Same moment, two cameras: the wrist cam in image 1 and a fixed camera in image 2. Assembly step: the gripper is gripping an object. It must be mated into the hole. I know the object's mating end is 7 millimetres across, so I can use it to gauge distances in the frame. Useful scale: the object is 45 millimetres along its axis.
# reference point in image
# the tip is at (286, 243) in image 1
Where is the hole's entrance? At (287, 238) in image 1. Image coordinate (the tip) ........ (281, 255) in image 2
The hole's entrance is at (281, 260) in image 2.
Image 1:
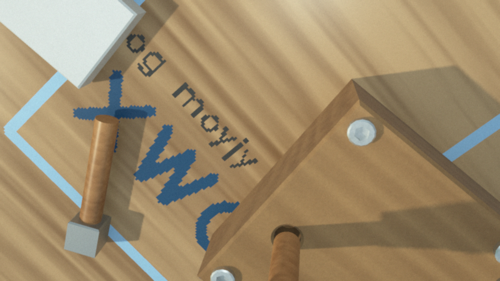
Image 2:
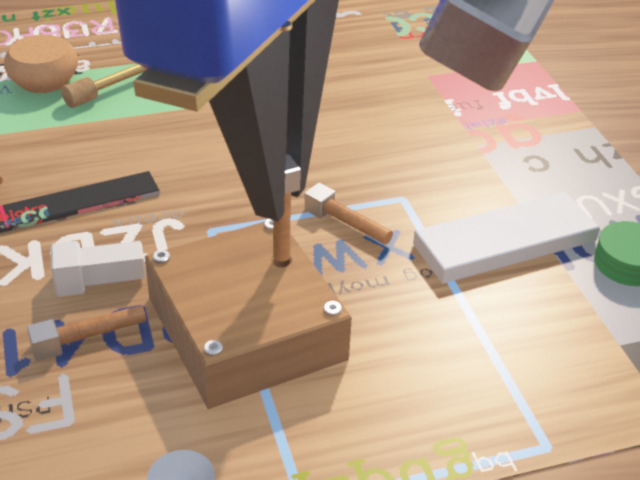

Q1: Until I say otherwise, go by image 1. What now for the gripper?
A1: It's lined up and straight, so slide it straight in.
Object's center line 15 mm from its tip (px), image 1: (283, 276)
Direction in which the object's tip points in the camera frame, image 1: [0.12, -0.32, 0.94]
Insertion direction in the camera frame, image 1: [0.12, -0.32, 0.94]
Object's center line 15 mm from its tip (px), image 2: (281, 226)
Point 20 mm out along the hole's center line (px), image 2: (281, 222)
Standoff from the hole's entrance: 2.6 mm
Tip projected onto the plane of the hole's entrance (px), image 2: (281, 260)
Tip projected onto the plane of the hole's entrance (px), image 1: (287, 238)
